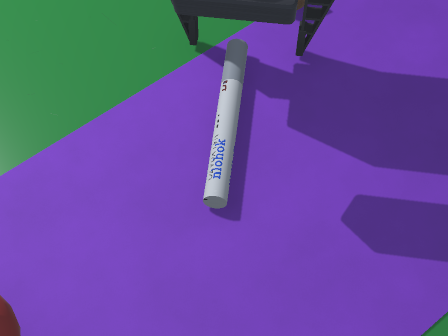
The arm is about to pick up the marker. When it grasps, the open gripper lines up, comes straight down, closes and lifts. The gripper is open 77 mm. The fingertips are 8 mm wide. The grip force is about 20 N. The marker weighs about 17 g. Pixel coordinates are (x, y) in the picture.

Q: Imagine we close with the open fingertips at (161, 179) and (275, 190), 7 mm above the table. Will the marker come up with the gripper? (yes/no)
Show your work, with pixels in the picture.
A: Way in: clear.
The fingers overlap it by 9 mm from their tips.
Width at the pads: 15 mm
Once gripped, the pads press on it head-on.
Weight: about 17 g
Center of mass: (227, 117), 56 mm horizontally from the middle of where it's gripped
The pads can hold that.
Answer: yes
